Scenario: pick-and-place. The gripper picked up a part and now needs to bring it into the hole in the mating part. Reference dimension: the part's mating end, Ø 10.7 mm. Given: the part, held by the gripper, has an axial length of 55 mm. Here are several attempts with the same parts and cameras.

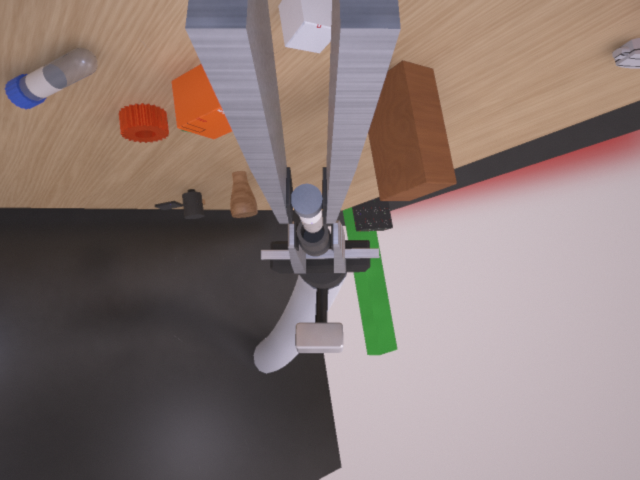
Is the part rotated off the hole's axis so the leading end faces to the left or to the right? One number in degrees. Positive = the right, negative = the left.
0
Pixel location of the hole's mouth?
x=312, y=231
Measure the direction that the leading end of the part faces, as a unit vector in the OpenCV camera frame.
[0.02, 0.14, 0.99]
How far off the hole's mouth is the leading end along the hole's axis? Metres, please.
Hard to tell when looking along the axis: probably 0.0090 to 0.0350 m. A look from the side would settle it.

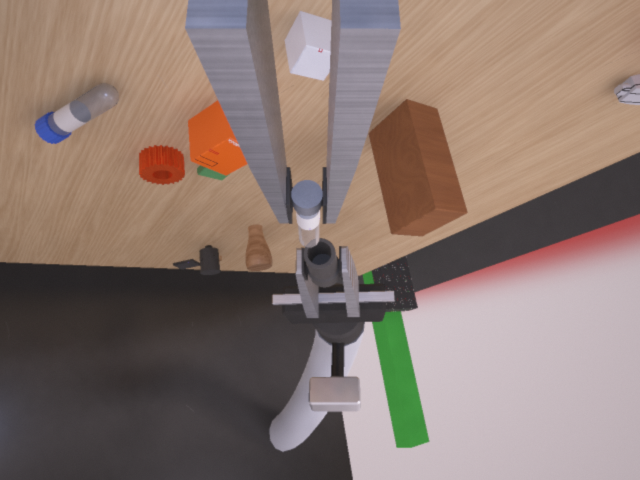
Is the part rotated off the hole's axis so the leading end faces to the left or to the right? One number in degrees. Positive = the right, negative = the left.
-5
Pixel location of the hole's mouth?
x=319, y=253
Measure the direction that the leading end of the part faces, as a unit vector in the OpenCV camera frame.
[-0.02, 0.33, 0.94]
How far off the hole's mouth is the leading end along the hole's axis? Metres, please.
0.0257 m

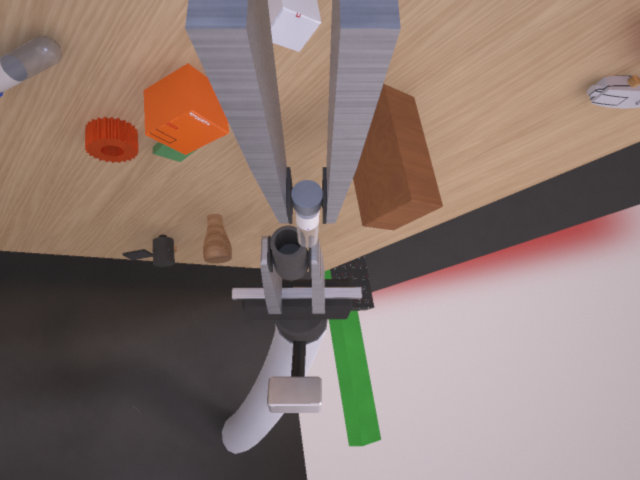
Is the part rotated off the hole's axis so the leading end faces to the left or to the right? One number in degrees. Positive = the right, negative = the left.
-1
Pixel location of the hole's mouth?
x=287, y=241
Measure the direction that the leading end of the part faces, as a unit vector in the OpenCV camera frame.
[-0.03, 0.33, 0.94]
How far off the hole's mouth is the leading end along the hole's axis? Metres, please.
0.0022 m

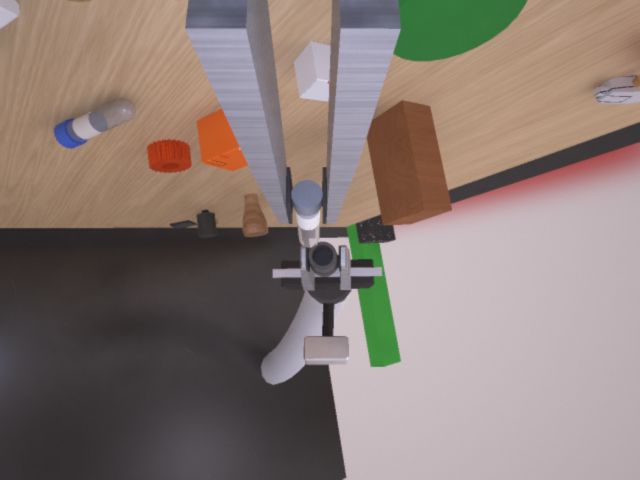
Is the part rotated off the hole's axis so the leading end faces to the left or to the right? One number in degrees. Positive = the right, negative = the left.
-3
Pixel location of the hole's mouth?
x=322, y=255
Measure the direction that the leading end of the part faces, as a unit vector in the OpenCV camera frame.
[-0.02, 0.33, 0.94]
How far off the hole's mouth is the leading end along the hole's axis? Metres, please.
Hard to tell when looking along the axis: probably 0.0410 to 0.0700 m. A look from the side would settle it.

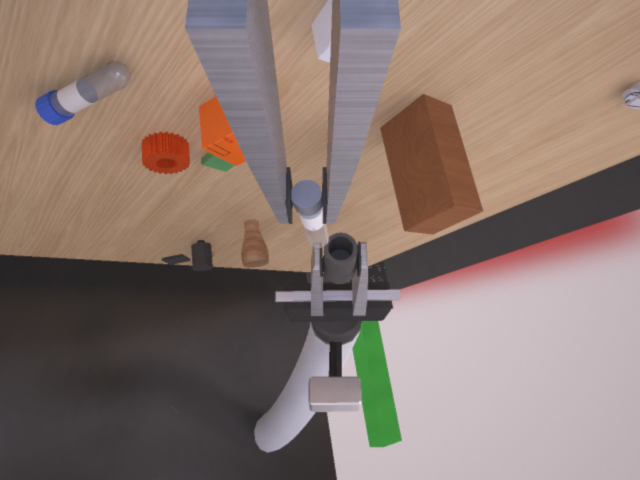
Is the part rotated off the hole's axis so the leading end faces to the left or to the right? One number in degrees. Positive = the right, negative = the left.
4
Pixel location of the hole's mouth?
x=340, y=248
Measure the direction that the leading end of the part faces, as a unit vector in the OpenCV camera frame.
[0.08, 0.34, 0.94]
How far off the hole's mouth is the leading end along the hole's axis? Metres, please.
0.0159 m

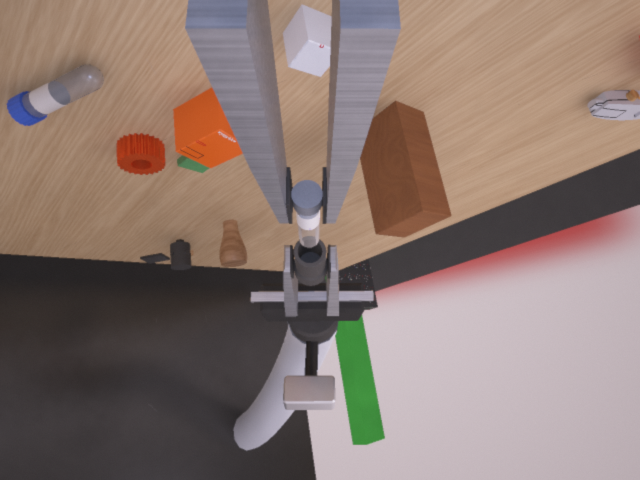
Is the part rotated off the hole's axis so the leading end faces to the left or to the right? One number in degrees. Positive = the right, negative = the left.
0
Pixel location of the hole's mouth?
x=309, y=251
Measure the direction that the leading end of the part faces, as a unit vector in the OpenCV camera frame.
[-0.02, 0.33, 0.94]
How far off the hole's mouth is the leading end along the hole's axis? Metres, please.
0.0223 m

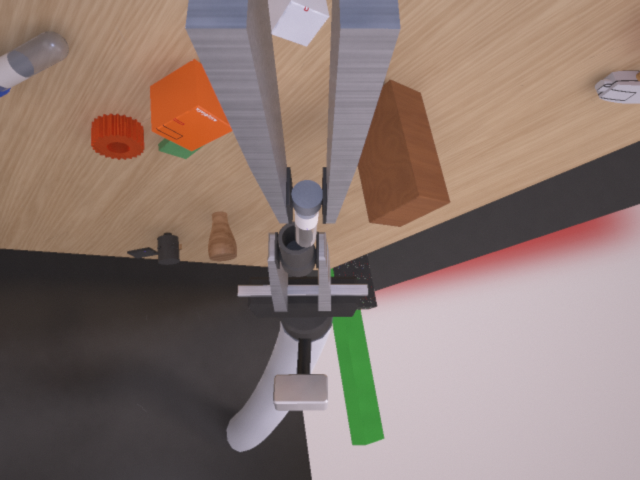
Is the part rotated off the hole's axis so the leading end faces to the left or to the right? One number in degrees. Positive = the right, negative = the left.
-2
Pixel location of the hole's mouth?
x=295, y=237
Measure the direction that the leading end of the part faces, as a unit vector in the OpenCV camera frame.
[-0.05, 0.33, 0.94]
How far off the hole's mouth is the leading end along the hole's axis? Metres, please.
0.0003 m

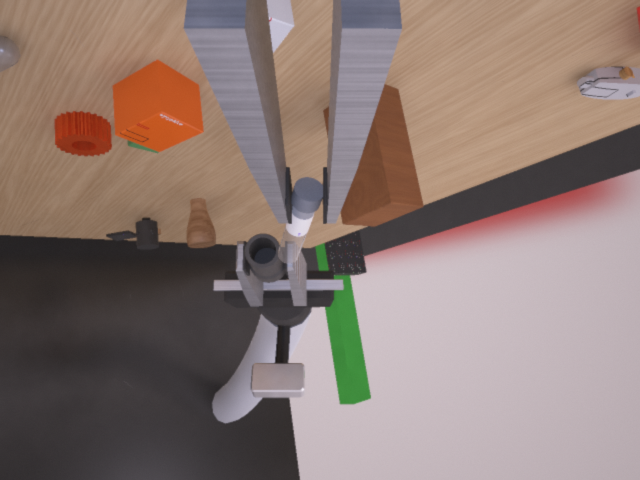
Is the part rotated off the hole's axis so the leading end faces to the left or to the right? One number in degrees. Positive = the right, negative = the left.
-11
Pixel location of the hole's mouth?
x=262, y=250
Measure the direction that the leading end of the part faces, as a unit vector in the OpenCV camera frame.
[-0.23, 0.53, 0.82]
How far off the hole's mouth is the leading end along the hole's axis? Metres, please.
Hard to tell when looking along the axis: probably 0.0000 to 0.0120 m. A look from the side would settle it.
